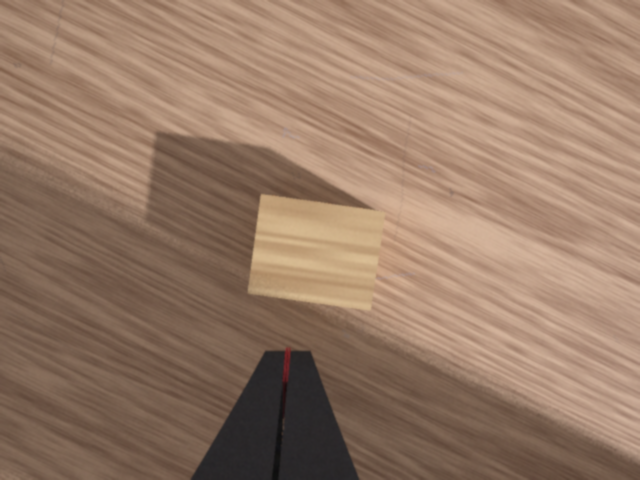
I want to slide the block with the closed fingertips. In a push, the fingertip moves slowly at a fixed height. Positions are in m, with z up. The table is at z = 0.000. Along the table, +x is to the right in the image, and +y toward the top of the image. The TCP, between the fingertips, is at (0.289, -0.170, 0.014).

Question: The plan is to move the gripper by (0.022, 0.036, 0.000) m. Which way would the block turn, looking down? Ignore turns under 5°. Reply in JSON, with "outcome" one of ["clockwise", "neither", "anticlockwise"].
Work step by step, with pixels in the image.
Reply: The push goes from (288, 364) to (356, 256).
In the image, it goes mostly up.
The center of mass is at (316, 248).
The push's line passes right of the center of mass.
Pushing up, right of the center of mass, turns it counterclockwise.
Answer: {"outcome": "anticlockwise"}

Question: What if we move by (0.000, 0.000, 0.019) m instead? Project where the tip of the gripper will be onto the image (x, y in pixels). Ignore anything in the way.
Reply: (286, 382)

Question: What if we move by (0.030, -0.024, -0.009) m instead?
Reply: (375, 424)

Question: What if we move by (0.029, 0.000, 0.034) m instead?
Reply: (387, 401)
